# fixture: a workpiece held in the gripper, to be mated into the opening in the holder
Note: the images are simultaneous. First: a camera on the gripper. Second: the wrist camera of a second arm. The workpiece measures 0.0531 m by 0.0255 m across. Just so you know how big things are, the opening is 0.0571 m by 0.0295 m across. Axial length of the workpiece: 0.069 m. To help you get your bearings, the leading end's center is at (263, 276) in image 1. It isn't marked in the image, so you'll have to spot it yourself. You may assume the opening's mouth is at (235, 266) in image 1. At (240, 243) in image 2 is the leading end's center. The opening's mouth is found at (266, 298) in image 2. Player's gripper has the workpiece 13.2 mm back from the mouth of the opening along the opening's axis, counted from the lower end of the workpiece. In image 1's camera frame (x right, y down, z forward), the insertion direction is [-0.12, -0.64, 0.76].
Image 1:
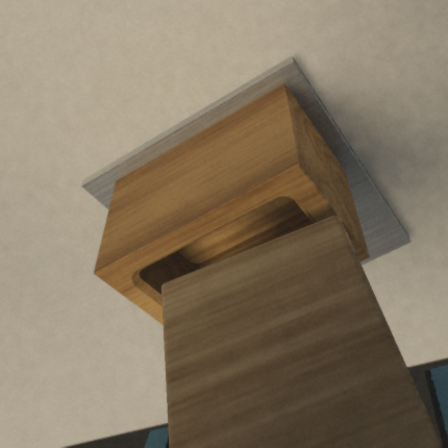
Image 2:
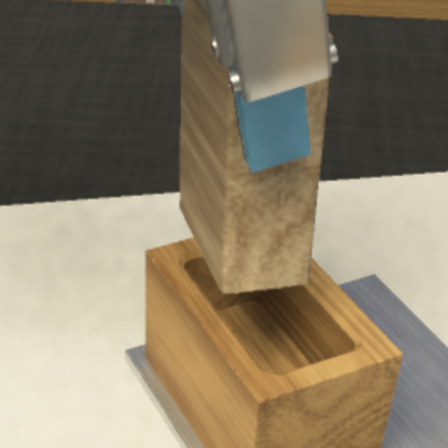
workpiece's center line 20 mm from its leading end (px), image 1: (277, 331)
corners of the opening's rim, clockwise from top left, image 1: (133, 278), (288, 197), (335, 254), (191, 323)
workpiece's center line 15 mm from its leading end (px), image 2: (242, 198)
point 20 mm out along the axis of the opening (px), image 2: (272, 244)
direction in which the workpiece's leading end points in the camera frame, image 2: [0.01, 0.82, 0.58]
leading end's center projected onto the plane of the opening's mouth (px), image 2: (237, 278)
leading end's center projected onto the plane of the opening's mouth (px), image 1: (261, 244)

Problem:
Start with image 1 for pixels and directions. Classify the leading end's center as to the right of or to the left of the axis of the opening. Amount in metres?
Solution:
0.008 m right

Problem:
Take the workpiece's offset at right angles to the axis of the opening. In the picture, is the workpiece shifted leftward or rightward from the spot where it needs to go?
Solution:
It's shifted rightward.

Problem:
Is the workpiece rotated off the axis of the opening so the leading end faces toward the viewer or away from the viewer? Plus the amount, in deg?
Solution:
1 deg away

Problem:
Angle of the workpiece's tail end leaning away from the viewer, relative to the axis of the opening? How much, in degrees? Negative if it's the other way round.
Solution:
-1

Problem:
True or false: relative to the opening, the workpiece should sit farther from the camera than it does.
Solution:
True

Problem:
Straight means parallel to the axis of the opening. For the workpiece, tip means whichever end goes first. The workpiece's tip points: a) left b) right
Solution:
a

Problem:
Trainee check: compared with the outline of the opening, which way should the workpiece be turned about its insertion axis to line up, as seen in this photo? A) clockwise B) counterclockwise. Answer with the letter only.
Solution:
B

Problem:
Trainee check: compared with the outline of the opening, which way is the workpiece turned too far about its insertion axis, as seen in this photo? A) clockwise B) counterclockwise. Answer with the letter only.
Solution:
A

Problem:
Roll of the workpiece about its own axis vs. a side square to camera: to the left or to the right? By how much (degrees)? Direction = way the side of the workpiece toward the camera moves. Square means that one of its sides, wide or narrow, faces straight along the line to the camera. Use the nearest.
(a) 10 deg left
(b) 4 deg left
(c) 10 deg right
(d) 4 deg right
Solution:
a

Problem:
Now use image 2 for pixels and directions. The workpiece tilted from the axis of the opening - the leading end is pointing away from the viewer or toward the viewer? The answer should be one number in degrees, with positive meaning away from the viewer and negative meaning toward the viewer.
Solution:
-7
